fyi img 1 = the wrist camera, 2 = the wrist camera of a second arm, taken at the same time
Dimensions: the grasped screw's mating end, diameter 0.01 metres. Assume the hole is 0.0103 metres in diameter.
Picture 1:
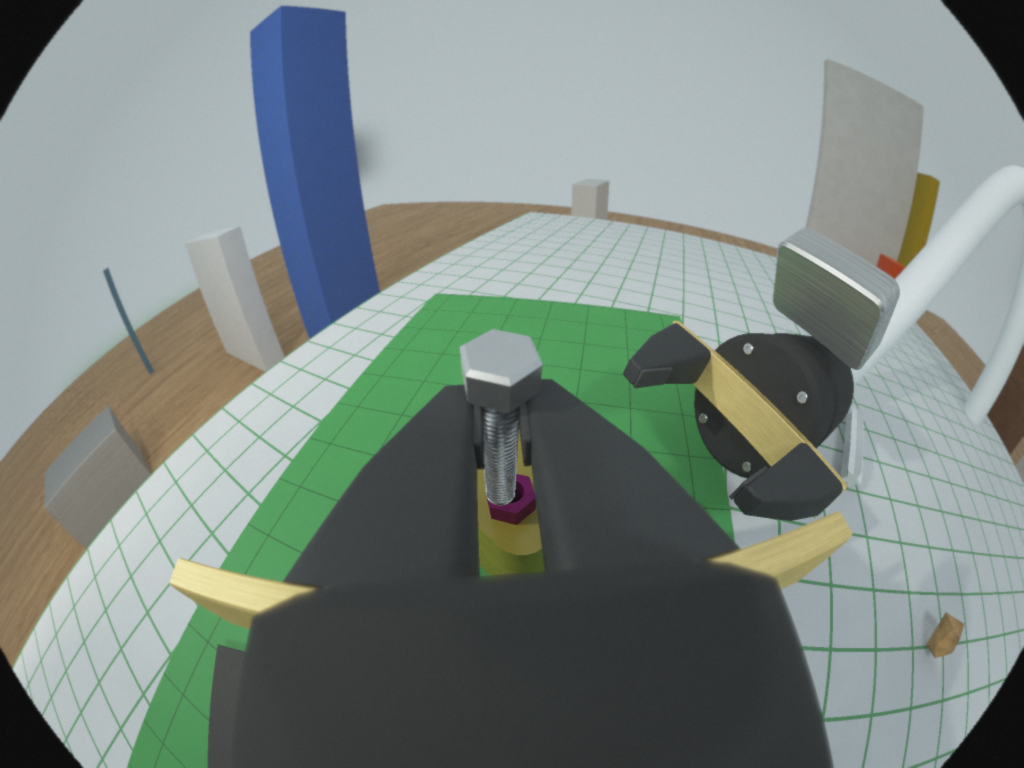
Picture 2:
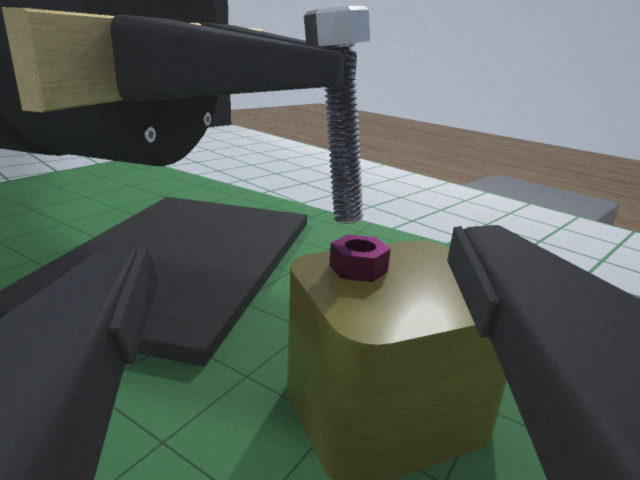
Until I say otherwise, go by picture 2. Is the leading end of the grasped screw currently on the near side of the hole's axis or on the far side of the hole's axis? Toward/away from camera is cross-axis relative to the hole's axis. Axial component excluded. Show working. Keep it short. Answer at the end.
Picture 2: tip at (348, 218), hole at (360, 245)
Picture 1: tip at (500, 493), hole at (510, 491)
Let g be the gap along the axis, d the offset away from picture 2's camera, and s the offset to the right in picture 2
s ≈ -4.6 mm
In picture 2 it looks 8.4 mm out along the axis: 0.92 g + 0.4 d + 0.01 s = 8.4
In picture 1 it looks -3.3 mm across the axis (right is positive): -0.98 d - 0.21 s = -3.3
Solving: g = 7.3 mm, d = 4.4 mm
Answer: Far side
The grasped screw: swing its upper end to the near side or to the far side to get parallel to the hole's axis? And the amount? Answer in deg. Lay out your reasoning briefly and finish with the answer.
If it were straight, the grasped screw would be seen about 69° from end-on
It's seen about 69° from end-on
Its upper end leans 69 - 69 = 0°
Answer: 0 degrees
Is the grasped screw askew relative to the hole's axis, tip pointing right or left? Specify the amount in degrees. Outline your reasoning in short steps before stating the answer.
Tip at (348, 218)
50 mm back along its center line: (338, 53)
If it were straight, that would be at (361, 53)
The difference has a component of 23.0 px left
At about 3.54 px/mm, that's 23.0 / 3.54 = 6.5 mm
Its upper end leans asin(6.5 / 50) = 7° that way, so its tip points right
Answer: Right, 7 degrees
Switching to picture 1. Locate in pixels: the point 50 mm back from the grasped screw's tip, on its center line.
(500, 390)
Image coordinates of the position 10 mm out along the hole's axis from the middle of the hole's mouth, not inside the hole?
(509, 474)
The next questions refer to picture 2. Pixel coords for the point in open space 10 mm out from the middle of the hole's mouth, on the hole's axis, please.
(363, 216)
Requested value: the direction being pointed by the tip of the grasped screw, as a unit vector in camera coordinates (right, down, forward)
[0.08, 0.91, 0.40]
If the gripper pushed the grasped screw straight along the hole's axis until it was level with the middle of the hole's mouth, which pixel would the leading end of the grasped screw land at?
(346, 239)
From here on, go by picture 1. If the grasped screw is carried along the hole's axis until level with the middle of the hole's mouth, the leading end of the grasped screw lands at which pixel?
(501, 504)
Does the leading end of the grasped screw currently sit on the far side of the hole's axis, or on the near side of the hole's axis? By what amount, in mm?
Near side, 5.3 mm
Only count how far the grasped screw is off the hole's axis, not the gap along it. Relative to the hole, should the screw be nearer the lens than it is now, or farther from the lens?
Farther
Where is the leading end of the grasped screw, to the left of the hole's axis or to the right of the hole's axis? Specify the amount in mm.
Left, 3.4 mm
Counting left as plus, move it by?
-3.4 mm
